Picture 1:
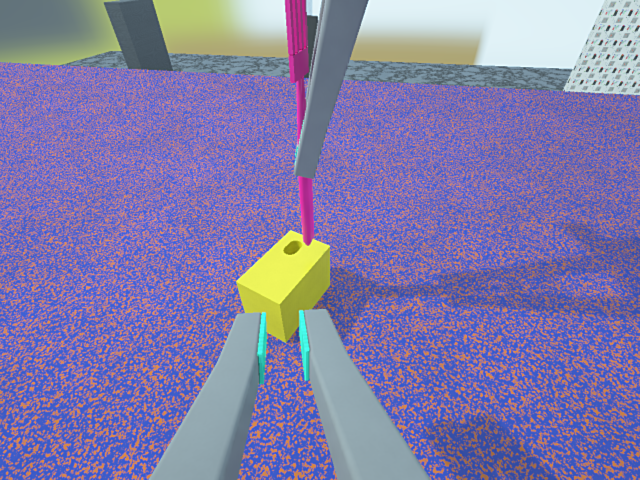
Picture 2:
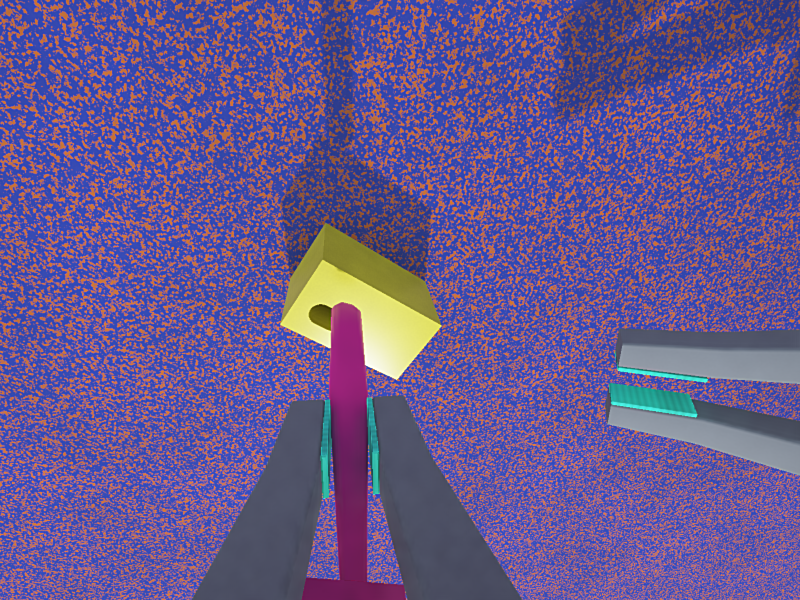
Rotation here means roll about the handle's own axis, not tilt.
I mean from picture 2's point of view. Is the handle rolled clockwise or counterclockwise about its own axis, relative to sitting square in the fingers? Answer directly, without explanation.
Clockwise
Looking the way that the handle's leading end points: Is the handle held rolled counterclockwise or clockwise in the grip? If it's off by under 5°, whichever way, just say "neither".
Clockwise
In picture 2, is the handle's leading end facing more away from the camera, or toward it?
Away
